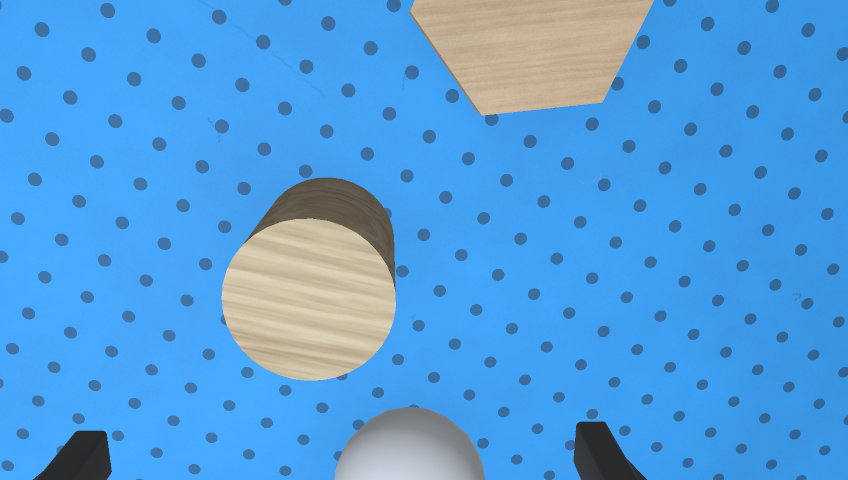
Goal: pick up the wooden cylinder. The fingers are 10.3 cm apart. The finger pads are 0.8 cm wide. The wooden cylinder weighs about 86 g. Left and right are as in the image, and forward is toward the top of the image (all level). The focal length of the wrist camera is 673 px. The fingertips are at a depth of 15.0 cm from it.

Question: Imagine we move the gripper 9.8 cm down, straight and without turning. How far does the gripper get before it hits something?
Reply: All the way

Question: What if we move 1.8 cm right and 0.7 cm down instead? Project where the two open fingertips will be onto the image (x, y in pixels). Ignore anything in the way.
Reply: (201, 431) and (639, 423)
